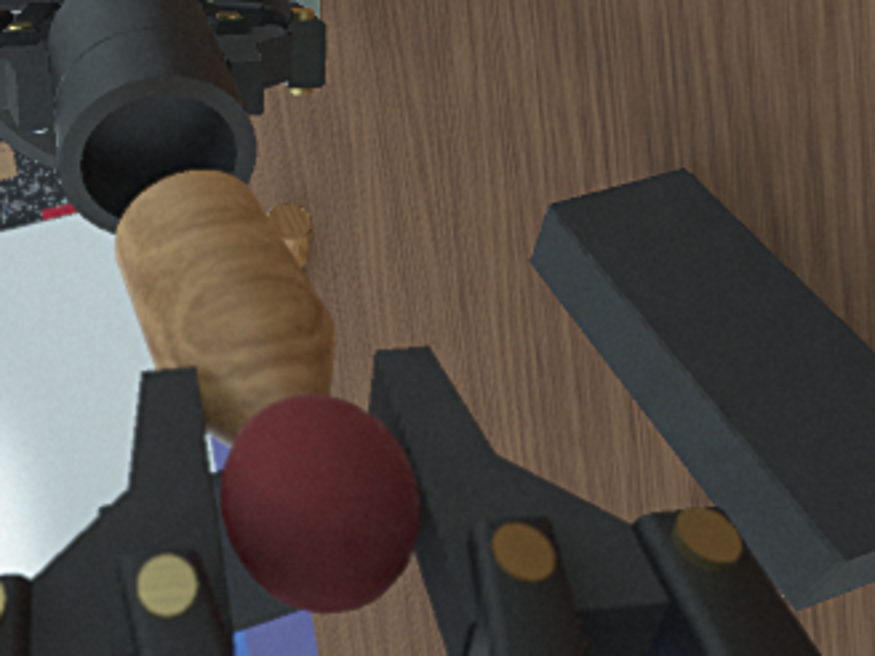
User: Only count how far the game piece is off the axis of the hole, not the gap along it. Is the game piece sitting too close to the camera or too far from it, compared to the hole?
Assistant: Too close
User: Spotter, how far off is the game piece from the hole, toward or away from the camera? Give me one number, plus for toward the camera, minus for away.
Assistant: +3.4 mm
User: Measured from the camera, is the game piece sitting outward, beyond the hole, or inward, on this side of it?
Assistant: Inward
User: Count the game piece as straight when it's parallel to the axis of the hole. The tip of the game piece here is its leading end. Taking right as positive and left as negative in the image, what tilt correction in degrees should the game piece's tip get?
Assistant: 7°
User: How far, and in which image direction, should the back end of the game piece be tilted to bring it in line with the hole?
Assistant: 7° to the left
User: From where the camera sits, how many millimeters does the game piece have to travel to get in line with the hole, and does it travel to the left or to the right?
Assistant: 1.4 mm, to the left
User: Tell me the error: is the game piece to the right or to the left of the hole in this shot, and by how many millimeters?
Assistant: To the right, 1.4 millimeters
